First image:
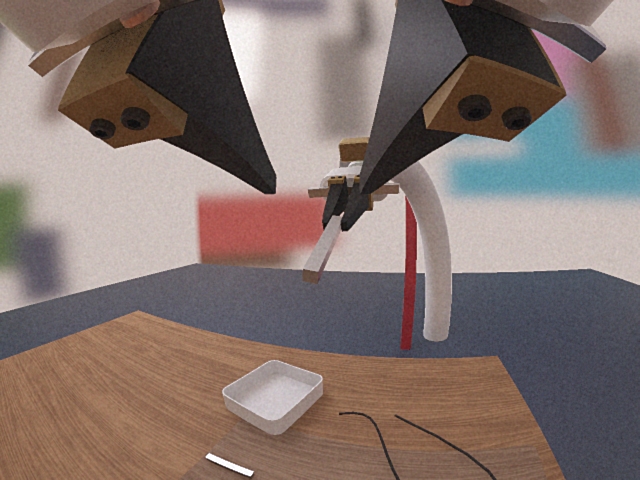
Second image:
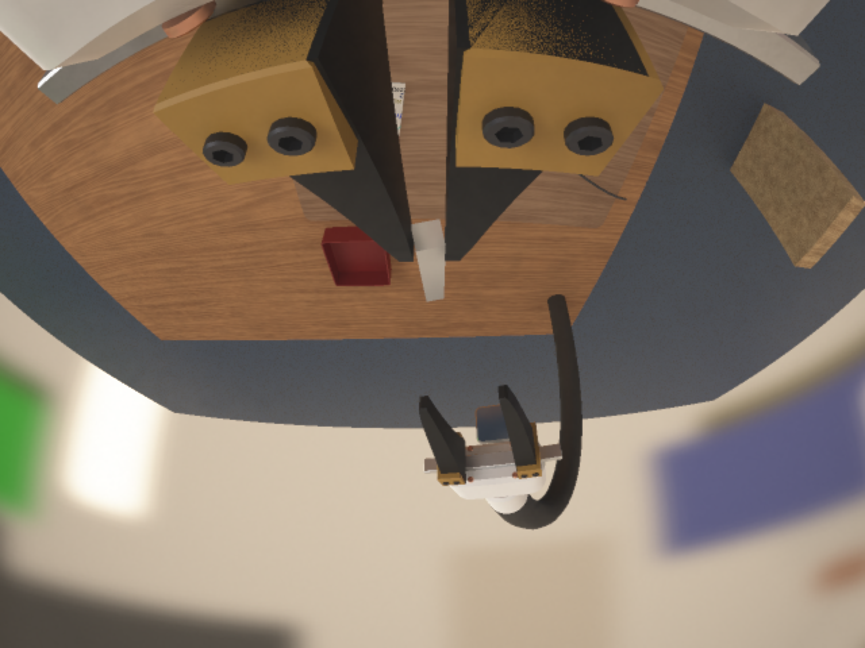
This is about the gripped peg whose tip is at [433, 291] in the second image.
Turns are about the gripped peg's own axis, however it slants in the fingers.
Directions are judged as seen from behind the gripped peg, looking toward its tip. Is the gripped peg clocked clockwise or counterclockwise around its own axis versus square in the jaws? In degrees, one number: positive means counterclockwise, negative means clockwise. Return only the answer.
+11
